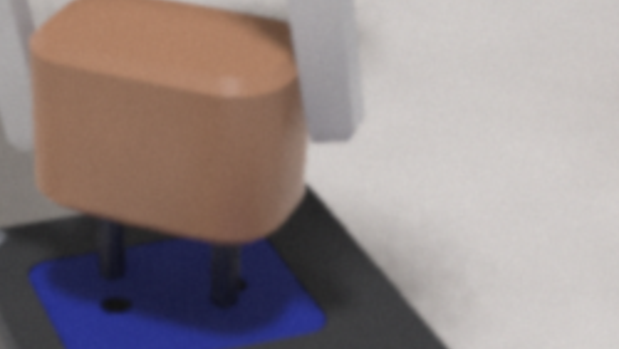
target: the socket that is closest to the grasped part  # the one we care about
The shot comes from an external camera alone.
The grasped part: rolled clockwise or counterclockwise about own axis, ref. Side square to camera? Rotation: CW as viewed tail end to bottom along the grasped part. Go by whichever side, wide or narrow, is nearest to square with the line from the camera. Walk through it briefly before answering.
Across its bottom, its midline runs from (100, 272) to (236, 306)
Square to the camera, that would run from (93, 288) to (242, 289)
So it's rolled about 24° clockwise
So: clockwise
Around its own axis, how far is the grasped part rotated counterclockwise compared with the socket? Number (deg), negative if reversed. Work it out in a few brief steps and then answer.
Across its bottom, its midline runs from (100, 272) to (236, 306)
Matched to the socket, that would run from (96, 302) to (237, 276)
So it's rolled about 44° clockwise
So: -44
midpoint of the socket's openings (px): (174, 294)
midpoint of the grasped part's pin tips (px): (167, 289)
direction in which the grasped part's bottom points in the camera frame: [0.01, 0.76, 0.65]
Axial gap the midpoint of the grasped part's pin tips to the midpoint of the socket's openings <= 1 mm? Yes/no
yes
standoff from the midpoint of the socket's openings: 0.2 mm
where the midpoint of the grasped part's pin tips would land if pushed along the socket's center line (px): (167, 290)
